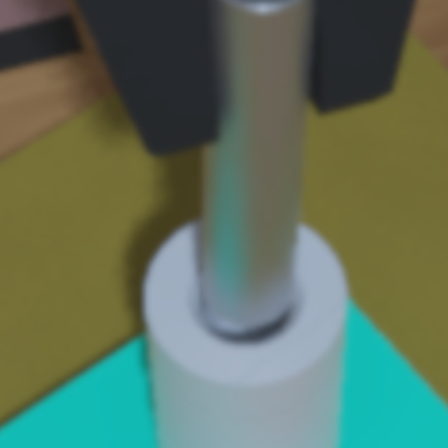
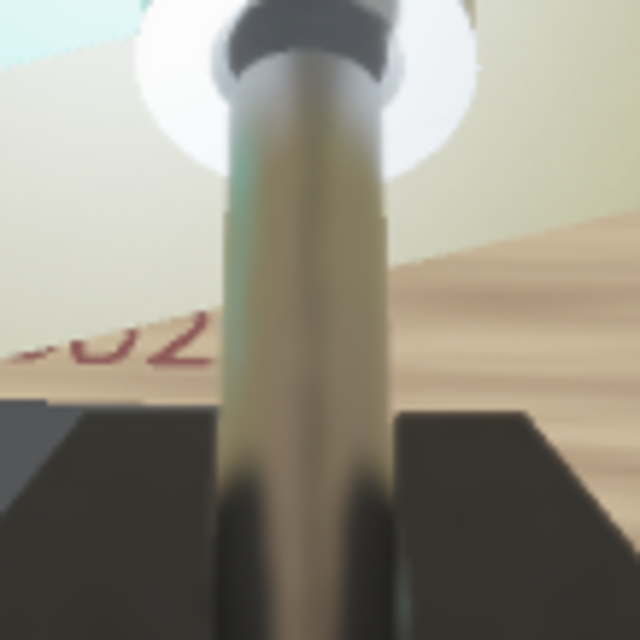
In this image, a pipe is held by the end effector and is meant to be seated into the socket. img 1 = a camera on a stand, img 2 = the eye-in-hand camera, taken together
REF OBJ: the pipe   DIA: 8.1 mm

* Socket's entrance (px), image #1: (245,296)
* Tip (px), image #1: (248,286)
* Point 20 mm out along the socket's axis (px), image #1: (243,172)
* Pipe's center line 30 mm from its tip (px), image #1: (256,88)
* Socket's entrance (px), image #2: (306,64)
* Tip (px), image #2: (305,109)
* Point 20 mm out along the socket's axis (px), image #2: (295,328)
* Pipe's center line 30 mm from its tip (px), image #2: (305,541)
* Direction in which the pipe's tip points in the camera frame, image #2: [0.00, -0.66, 0.75]
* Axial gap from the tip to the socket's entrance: 2.8 mm
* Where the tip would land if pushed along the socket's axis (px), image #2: (306,75)
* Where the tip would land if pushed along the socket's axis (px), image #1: (248,302)

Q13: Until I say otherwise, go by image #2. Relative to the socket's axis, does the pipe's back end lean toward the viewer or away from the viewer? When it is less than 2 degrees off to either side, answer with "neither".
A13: neither

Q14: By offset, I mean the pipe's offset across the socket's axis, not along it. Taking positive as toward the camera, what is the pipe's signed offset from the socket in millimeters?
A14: -0.7 mm

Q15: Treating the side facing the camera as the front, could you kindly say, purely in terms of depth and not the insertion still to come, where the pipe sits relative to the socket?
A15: Behind it

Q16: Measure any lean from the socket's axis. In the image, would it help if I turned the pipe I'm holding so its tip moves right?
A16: Yes

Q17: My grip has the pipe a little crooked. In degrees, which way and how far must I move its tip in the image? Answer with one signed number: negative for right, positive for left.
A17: -1.6°

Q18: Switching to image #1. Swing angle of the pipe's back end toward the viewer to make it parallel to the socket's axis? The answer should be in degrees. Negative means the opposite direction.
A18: 0.0

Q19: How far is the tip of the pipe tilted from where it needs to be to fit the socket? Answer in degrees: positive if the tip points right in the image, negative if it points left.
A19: -1.6°

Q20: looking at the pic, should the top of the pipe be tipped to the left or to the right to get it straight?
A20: left

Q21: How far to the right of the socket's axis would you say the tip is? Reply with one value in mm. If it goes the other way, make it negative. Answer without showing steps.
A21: 0.2

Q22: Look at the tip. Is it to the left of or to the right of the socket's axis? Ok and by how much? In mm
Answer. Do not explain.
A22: Right, 0.2 mm
